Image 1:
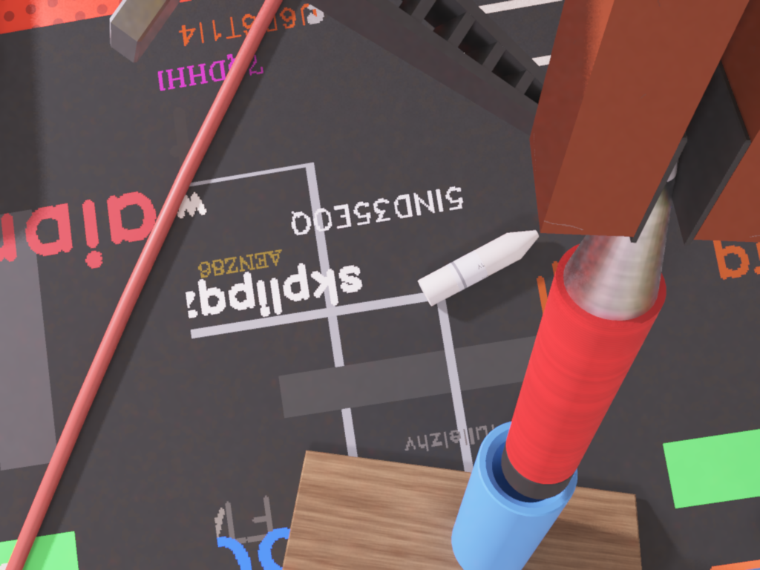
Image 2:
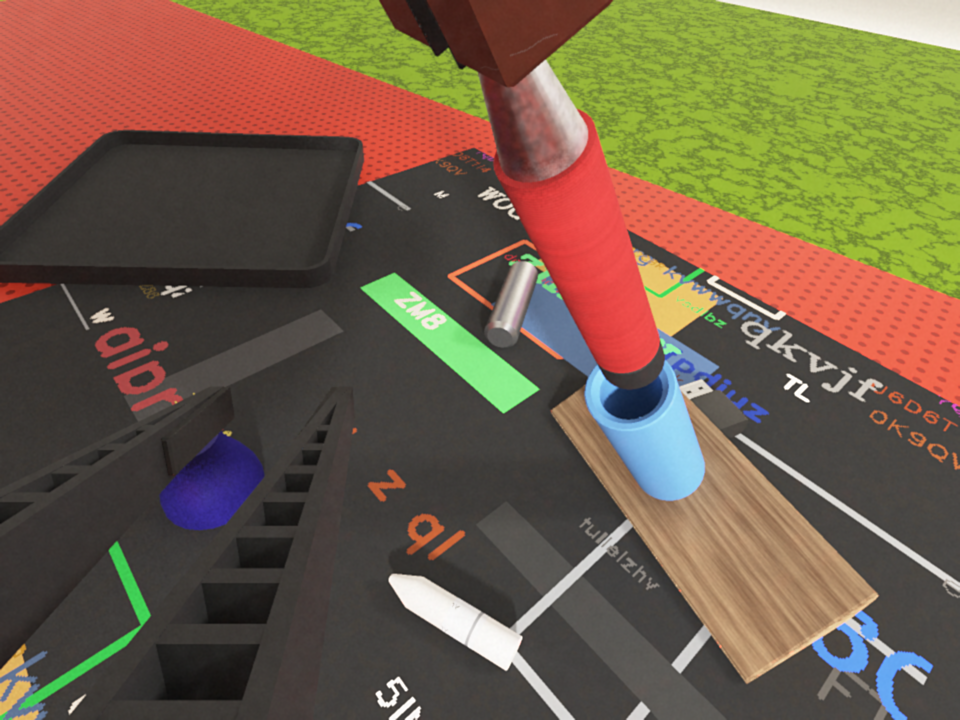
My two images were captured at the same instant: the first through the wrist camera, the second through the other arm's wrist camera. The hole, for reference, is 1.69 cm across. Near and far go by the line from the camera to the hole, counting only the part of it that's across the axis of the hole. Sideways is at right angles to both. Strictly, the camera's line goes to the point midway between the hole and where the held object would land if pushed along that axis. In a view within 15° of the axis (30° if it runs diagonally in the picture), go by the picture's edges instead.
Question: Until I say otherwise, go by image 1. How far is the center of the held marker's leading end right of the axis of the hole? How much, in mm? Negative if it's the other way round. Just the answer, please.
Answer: 1.7

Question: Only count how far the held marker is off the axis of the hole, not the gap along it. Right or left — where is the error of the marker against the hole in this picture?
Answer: Right

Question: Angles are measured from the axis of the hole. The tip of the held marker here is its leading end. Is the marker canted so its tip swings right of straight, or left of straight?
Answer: Right

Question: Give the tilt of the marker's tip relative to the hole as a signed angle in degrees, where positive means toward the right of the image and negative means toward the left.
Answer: +2°

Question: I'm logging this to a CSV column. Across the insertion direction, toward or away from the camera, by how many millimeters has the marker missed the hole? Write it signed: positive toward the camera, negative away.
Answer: 3.4

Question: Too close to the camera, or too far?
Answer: Too close.
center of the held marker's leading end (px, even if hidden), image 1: (535, 466)
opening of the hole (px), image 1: (527, 466)
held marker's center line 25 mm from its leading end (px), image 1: (554, 419)
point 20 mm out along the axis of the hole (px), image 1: (544, 431)
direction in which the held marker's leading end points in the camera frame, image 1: [0.02, 0.59, 0.81]
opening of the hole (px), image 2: (628, 387)
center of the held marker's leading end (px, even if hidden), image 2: (632, 362)
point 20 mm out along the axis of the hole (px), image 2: (610, 351)
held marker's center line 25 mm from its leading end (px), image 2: (611, 310)
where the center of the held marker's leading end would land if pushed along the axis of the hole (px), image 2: (640, 378)
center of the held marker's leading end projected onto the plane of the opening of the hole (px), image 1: (528, 481)

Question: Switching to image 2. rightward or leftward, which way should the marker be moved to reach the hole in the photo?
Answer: leftward

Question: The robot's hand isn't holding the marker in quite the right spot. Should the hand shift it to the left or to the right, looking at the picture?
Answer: It should shift it to the left.

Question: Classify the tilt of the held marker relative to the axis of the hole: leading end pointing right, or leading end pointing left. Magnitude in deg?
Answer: 1 deg left
